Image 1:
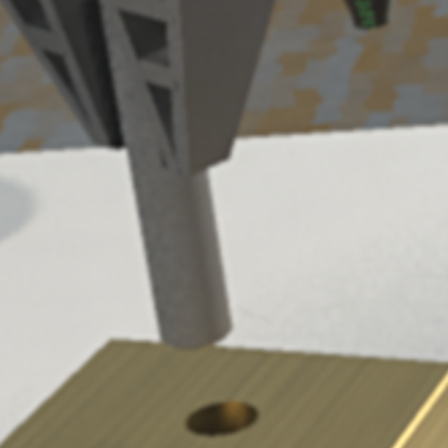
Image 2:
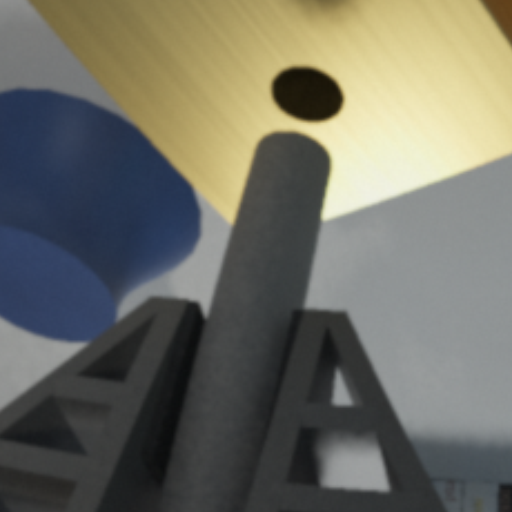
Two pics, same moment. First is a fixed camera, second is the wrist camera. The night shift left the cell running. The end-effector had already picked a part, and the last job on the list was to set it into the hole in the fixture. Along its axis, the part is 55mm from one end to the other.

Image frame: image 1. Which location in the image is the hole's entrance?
[221, 418]

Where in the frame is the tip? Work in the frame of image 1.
[196, 335]

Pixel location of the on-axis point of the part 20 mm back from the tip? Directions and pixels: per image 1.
[173, 197]

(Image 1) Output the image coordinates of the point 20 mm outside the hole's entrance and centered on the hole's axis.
[199, 288]

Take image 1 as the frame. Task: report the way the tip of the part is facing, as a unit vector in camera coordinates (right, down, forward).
[0.07, 0.86, 0.50]

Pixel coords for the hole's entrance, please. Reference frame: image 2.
[307, 95]

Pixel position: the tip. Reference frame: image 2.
[294, 155]

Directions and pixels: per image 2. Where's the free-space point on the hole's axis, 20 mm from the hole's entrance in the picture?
[278, 200]

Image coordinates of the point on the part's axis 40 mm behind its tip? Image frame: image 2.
[229, 433]

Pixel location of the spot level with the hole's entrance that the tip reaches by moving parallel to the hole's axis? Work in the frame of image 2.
[312, 89]

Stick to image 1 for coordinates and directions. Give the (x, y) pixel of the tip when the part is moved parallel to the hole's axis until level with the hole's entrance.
[211, 419]

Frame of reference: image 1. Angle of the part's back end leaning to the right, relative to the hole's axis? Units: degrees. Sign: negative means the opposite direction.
1

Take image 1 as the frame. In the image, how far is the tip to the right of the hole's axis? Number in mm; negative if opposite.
-1.4

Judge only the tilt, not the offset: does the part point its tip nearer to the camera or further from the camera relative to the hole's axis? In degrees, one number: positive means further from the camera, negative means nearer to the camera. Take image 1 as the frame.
-1
